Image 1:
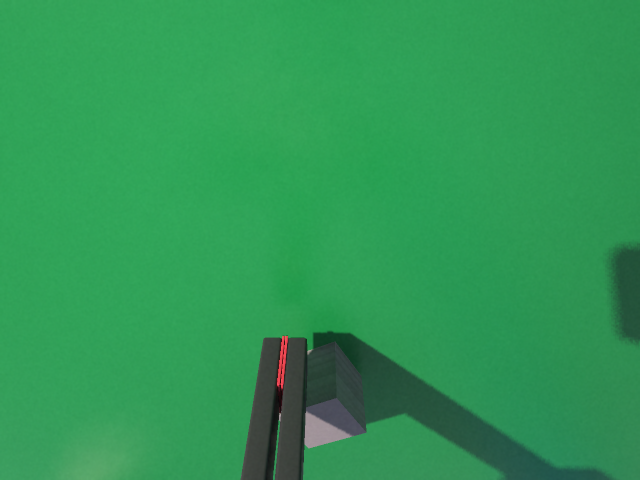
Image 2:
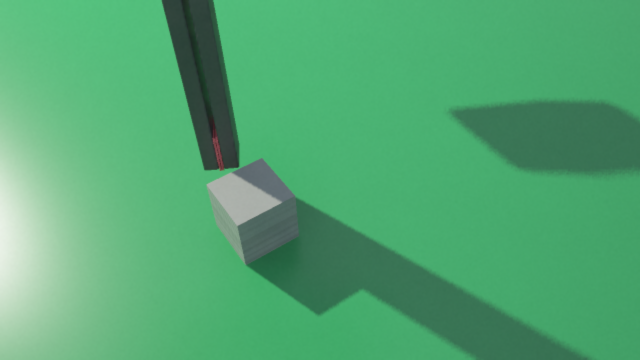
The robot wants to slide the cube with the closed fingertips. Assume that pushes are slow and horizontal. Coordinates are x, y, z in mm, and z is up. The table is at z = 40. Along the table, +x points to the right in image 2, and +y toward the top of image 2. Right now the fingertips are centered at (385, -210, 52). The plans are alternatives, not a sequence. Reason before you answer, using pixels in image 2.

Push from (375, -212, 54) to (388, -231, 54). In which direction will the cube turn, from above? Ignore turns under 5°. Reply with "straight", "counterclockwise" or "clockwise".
Center of mass: (253, 210)
Path: (193, 159) to (223, 198)
Looking along the push, its line passes 7 mm right of the center of mass.
Pushing on the right turns it counterclockwise.
Answer: counterclockwise

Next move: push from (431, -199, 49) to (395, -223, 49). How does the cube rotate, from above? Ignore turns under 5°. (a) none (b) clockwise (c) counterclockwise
Center of mass: (253, 210)
Path: (349, 141) to (248, 192)
Looking along the push, its line passes 10 mm right of the center of mass.
Pushing on the right turns it counterclockwise.
Answer: c

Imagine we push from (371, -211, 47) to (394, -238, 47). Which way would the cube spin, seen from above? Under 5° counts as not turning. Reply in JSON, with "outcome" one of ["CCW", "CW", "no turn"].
Center of mass: (253, 210)
Path: (186, 171) to (242, 230)
Looking along the push, its line passes 6 mm right of the center of mass.
Pushing on the right turns it counterclockwise.
Answer: {"outcome": "CCW"}

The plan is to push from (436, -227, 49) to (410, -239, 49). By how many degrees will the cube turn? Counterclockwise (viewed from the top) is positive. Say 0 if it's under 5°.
Center of mass: (253, 210)
Path: (366, 195) to (289, 225)
Looking along the push, its line passes 10 mm left of the center of mass.
Pushing on the left turns it clockwise.
Answer: -23

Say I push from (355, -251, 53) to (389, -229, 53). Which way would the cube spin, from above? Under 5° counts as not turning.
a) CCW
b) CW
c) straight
Center of mass: (253, 210)
Path: (112, 252) to (226, 196)
Looking along the push, its line passes 9 mm left of the center of mass.
Pushing on the left turns it clockwise.
Answer: b

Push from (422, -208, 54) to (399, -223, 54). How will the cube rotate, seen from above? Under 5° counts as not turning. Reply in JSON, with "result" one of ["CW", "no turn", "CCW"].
Center of mass: (253, 210)
Path: (323, 148) to (256, 182)
Looking along the push, its line passes 8 mm right of the center of mass.
Pushing on the right turns it counterclockwise.
Answer: {"result": "CCW"}

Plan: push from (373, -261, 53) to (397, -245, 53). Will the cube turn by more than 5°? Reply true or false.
Center of mass: (253, 210)
Path: (161, 278) to (247, 232)
Looking along the push, its line passes 9 mm right of the center of mass.
Pushing on the right turns it counterclockwise.
Answer: true

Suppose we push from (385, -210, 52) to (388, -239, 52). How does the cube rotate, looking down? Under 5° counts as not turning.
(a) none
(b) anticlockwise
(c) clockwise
Center of mass: (253, 210)
Path: (222, 158) to (220, 221)
Looking along the push, its line passes 11 mm right of the center of mass.
Pushing on the right turns it counterclockwise.
Answer: b
